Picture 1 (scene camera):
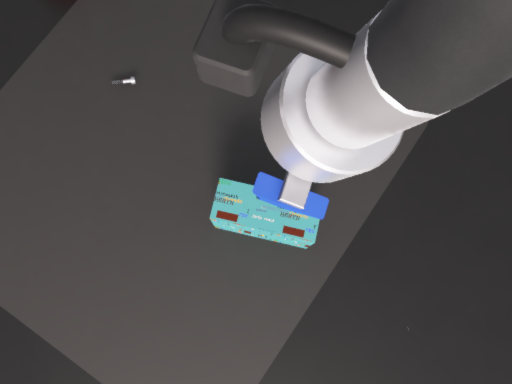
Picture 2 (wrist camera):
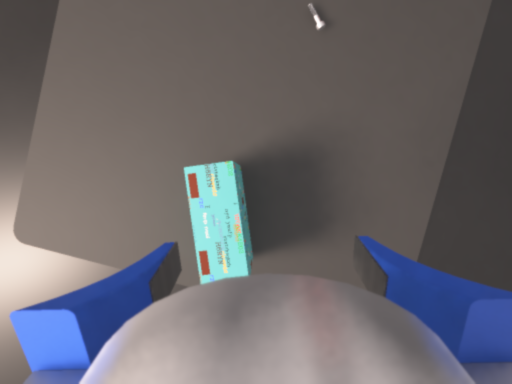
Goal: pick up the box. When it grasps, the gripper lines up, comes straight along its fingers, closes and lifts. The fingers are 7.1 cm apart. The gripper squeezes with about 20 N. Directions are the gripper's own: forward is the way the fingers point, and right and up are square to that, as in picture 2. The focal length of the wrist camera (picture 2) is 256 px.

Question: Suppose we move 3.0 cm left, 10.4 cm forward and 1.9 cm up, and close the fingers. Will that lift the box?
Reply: Yes.
